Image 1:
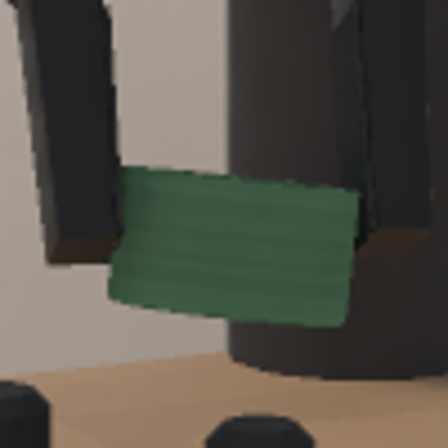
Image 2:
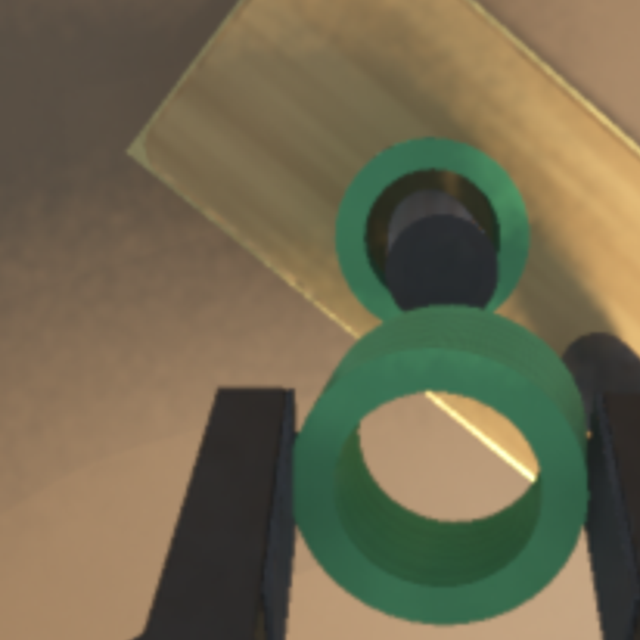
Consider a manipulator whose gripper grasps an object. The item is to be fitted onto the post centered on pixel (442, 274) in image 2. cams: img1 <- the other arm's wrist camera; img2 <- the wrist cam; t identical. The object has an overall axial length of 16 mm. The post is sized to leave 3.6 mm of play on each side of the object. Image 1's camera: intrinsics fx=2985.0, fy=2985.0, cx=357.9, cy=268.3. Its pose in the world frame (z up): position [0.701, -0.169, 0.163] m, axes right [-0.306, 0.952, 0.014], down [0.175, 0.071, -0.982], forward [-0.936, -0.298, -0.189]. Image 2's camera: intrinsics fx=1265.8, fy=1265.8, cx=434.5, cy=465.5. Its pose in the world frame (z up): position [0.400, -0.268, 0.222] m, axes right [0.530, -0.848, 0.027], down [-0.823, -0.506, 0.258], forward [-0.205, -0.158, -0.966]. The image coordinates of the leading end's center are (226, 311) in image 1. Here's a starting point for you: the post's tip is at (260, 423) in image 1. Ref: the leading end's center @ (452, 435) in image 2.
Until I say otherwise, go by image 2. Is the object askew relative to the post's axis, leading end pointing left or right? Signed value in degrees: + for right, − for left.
7
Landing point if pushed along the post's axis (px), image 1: (225, 392)
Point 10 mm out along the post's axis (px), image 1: (260, 337)
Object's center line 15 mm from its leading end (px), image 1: (240, 185)
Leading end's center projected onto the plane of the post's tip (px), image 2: (448, 415)
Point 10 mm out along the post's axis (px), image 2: (445, 284)

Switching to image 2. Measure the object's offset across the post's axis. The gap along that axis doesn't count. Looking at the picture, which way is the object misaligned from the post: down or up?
Down
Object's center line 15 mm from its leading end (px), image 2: (437, 489)

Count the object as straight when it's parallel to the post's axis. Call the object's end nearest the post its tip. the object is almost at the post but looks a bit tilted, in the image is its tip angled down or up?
its tip is angled up.

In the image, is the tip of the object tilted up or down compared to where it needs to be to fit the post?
up
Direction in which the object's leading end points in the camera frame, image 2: [0.10, -0.37, 0.92]

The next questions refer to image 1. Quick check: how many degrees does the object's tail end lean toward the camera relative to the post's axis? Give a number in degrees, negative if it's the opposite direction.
-8

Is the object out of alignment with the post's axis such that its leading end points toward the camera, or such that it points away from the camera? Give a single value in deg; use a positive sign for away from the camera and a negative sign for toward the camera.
-8
